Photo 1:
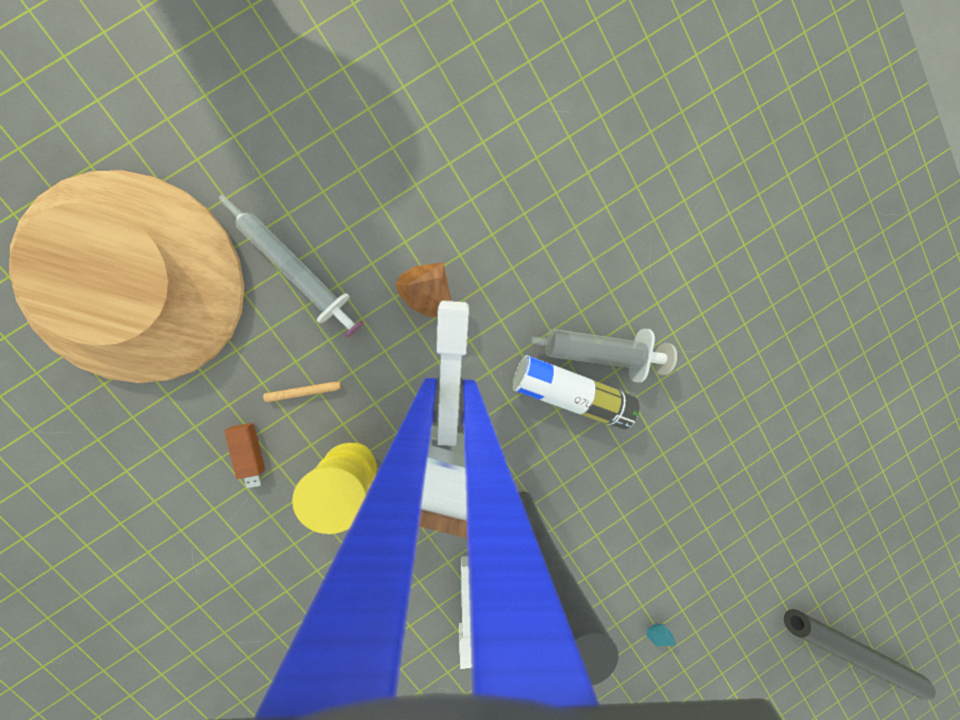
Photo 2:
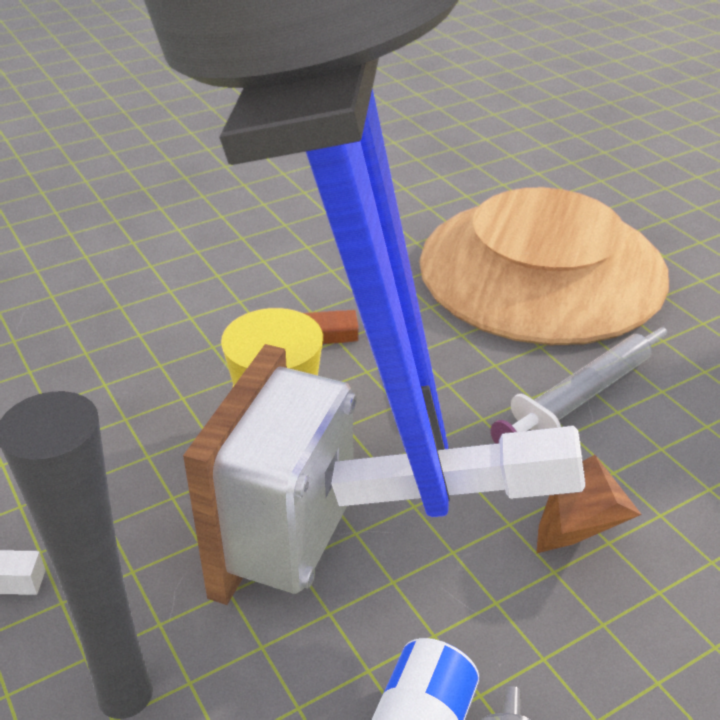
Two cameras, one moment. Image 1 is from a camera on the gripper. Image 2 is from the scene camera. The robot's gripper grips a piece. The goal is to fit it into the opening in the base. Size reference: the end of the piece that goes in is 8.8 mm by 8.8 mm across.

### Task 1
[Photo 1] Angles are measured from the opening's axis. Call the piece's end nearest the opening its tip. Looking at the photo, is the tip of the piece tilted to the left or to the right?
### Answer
To the right.
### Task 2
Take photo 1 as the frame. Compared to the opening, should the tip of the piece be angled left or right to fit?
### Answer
Left.
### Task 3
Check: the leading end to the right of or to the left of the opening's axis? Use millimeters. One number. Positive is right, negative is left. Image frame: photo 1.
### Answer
2
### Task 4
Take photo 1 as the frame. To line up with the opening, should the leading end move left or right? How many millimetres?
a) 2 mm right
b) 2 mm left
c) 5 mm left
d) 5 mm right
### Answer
b
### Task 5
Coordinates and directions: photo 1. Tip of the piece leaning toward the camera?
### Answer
No
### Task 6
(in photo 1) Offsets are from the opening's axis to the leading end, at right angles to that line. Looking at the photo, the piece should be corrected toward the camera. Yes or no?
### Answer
Yes
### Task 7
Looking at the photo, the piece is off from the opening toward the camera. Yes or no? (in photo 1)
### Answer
No
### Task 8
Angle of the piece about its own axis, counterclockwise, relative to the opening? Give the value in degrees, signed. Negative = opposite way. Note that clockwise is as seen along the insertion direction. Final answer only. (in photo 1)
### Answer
-1
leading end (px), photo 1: (447, 440)
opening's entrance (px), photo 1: (441, 444)
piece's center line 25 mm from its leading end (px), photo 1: (449, 394)
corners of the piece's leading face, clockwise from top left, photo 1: (438, 434), (456, 435), (456, 445), (437, 444)
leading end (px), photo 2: (337, 483)
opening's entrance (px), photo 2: (332, 473)
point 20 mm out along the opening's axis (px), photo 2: (399, 491)
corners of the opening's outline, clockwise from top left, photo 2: (338, 449), (338, 473), (326, 496), (325, 472)
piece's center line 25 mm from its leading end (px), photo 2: (424, 474)
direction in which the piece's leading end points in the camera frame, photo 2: [-0.97, 0.13, 0.22]
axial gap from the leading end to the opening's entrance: 2 mm
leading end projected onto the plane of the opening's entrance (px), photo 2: (329, 481)
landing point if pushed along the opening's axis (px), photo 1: (445, 444)
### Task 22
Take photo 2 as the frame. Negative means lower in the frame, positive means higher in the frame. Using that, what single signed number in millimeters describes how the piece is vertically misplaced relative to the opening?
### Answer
-3 mm
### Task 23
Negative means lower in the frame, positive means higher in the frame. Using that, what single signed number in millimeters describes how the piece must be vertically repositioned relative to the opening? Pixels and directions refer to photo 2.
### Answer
+3 mm
